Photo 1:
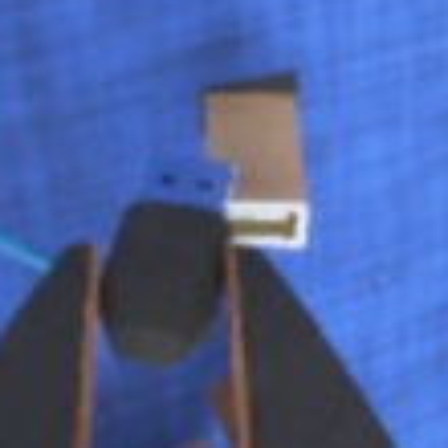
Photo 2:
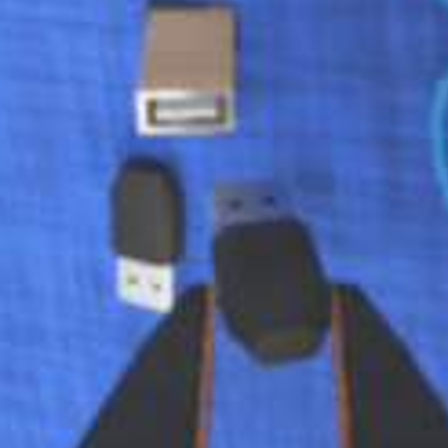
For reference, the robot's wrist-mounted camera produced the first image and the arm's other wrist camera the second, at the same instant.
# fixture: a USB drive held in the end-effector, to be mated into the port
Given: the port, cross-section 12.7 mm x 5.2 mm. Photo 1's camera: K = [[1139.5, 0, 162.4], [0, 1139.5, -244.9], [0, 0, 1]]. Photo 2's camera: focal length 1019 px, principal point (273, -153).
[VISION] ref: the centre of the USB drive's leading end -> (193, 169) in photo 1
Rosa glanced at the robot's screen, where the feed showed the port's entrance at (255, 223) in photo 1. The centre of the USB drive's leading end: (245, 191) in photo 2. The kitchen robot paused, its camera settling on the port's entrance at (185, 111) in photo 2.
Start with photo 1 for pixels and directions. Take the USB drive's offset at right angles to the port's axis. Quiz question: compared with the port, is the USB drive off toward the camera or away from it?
Toward it
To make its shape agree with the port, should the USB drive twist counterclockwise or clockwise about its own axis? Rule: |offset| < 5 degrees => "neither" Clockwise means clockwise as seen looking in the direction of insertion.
neither
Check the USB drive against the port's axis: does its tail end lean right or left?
left
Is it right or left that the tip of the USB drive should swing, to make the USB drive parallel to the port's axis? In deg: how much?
left, 9 degrees
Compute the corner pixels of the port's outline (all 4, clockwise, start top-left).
(212, 208), (298, 210), (297, 239), (212, 237)
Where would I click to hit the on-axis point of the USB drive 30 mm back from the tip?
(149, 331)
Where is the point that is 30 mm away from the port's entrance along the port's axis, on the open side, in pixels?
(264, 392)
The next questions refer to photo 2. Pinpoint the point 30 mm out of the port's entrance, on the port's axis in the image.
(176, 240)
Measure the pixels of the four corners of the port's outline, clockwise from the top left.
(144, 98), (225, 96), (226, 125), (146, 126)
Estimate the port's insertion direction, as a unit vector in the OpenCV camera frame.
[-0.04, -0.31, 0.95]
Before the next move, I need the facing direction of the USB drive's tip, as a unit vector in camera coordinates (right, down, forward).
[-0.20, -0.31, 0.93]
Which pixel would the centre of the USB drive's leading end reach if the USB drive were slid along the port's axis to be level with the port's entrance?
(245, 176)
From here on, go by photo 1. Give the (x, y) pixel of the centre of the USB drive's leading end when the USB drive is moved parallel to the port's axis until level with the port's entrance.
(193, 152)
